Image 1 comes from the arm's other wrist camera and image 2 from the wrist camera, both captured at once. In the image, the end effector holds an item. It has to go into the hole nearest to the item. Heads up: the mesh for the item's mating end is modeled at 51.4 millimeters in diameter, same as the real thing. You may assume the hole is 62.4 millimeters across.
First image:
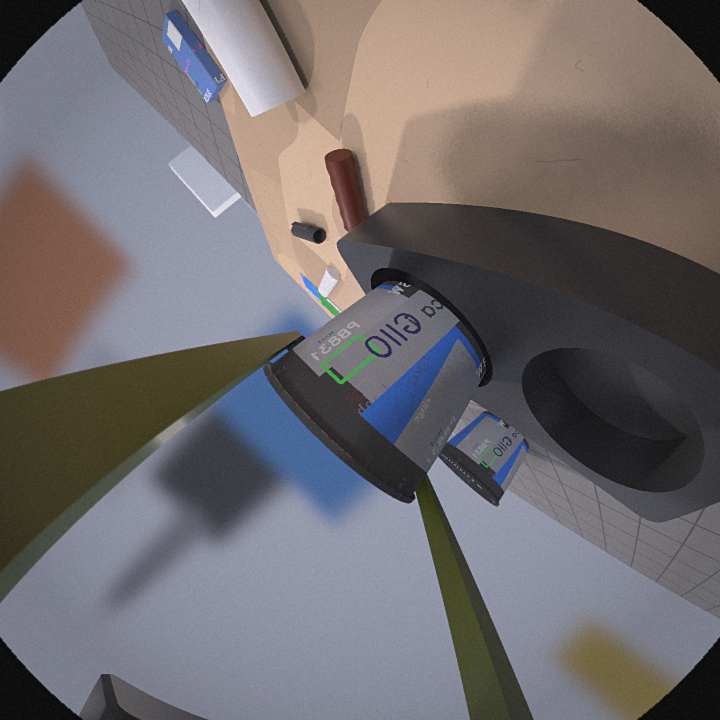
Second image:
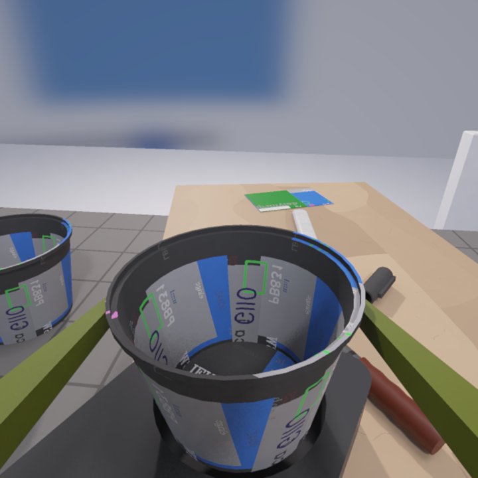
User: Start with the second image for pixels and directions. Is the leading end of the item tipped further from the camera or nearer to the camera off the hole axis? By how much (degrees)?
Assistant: 0.1° further
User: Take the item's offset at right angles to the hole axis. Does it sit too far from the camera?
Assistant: No.
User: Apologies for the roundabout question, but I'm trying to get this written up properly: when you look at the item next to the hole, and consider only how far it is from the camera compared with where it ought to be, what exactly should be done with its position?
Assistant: Move it farther from the camera
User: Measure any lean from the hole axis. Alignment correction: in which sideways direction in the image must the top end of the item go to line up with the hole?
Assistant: Right
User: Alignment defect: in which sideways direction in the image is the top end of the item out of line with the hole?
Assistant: Left
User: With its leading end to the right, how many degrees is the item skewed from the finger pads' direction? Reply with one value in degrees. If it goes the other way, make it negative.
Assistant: +2.3
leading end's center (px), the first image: [429, 333]
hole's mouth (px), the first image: [427, 331]
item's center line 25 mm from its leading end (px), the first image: [386, 381]
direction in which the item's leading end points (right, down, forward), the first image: [0.68, -0.73, 0.12]
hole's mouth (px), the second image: [239, 387]
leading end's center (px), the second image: [240, 394]
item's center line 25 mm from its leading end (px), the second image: [237, 342]
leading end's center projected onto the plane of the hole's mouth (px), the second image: [240, 396]
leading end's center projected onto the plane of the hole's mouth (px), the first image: [431, 330]
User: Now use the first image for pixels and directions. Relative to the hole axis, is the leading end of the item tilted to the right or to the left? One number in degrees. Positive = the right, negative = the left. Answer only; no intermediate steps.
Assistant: -2.2
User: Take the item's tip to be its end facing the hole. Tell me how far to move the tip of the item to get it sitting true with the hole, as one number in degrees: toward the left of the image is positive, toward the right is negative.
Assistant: -2.2°
